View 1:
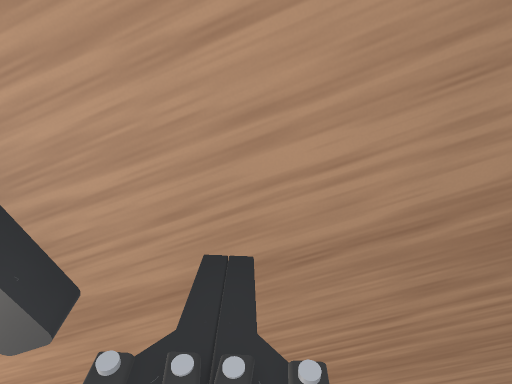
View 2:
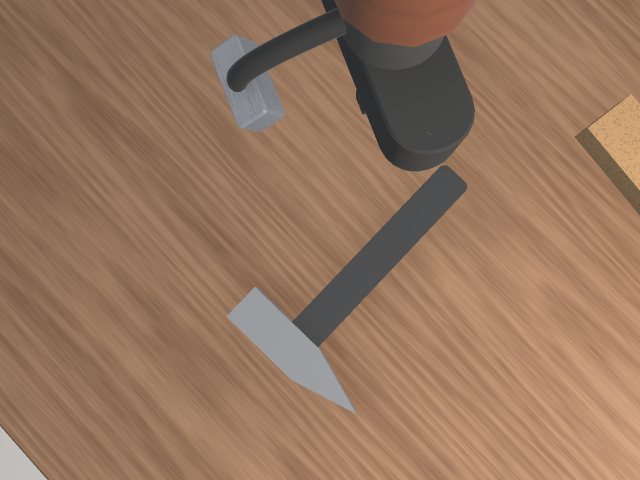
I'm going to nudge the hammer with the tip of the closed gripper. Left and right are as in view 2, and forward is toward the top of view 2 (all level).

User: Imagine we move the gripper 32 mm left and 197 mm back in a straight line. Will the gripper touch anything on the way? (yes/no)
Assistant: yes
